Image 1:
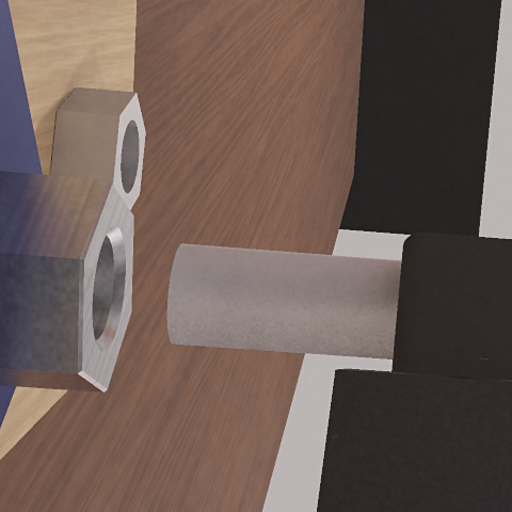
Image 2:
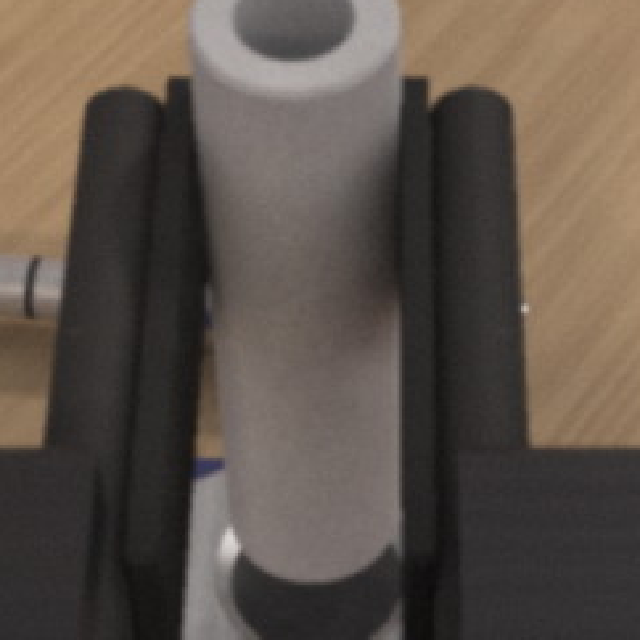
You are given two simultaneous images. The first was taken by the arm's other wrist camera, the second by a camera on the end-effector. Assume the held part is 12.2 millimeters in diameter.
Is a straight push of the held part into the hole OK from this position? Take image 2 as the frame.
Yes. It's lined up and straight, so push it straight in.
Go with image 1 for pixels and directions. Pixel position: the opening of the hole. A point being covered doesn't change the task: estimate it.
(109, 288)
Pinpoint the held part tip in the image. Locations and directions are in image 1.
(178, 293)
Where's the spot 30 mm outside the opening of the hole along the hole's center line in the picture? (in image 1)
(360, 307)
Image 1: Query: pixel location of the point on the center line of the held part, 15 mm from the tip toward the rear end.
(303, 302)
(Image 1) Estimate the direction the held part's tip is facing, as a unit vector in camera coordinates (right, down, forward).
[-0.99, -0.08, -0.08]
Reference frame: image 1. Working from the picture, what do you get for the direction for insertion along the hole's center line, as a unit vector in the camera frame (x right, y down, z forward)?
[-0.99, -0.08, -0.08]
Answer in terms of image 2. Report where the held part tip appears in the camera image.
(314, 508)
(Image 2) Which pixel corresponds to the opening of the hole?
(316, 570)
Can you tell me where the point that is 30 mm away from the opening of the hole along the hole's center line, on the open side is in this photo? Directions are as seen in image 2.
(305, 320)
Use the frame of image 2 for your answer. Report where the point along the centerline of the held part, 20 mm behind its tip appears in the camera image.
(306, 337)
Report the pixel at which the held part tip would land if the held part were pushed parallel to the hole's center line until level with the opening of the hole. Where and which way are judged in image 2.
(316, 570)
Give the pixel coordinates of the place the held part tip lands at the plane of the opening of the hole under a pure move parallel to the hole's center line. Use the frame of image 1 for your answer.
(109, 288)
